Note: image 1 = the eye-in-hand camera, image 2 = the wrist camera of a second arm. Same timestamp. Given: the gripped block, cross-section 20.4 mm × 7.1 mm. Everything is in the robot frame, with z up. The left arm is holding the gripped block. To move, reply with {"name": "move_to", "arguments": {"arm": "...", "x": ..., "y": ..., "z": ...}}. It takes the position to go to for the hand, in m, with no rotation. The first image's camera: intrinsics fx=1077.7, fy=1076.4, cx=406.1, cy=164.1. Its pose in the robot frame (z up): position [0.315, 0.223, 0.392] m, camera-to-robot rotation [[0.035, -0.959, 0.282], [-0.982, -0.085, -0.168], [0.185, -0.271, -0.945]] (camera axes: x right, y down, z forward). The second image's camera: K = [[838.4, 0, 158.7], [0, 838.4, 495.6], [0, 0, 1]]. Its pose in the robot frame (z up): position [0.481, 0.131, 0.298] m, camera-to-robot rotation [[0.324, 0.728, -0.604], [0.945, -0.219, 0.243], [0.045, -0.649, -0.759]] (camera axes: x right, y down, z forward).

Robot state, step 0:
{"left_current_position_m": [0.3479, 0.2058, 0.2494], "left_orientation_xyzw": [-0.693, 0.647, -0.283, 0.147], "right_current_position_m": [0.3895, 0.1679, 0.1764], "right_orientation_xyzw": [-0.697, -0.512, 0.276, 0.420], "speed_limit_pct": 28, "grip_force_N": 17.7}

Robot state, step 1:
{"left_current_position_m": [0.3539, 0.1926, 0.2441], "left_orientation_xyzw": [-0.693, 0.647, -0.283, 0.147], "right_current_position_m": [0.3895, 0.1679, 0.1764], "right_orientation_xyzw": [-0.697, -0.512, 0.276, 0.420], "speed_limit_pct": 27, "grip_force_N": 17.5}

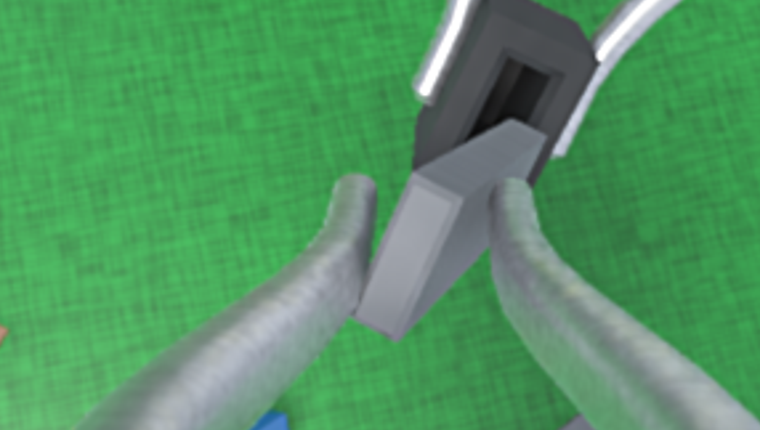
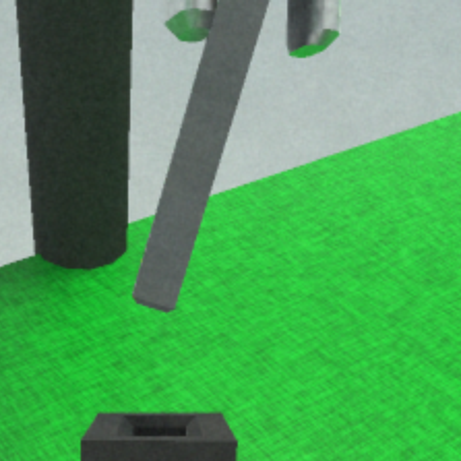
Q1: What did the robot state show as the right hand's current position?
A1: [0.3895, 0.1679, 0.1764]

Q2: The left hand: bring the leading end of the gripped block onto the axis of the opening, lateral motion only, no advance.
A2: {"name": "move_to", "arguments": {"arm": "left", "x": 0.3578, "y": 0.1927, "z": 0.2469}}

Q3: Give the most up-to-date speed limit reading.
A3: 27%

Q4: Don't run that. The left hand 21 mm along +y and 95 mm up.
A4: {"name": "move_to", "arguments": {"arm": "left", "x": 0.3539, "y": 0.2136, "z": 0.3391}}
